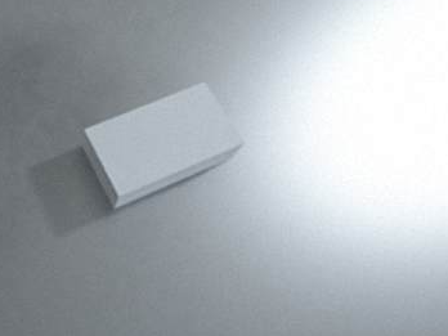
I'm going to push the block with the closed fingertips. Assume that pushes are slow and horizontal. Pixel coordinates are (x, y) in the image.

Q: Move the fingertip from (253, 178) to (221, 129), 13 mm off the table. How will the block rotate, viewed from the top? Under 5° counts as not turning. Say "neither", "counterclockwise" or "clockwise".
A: counterclockwise
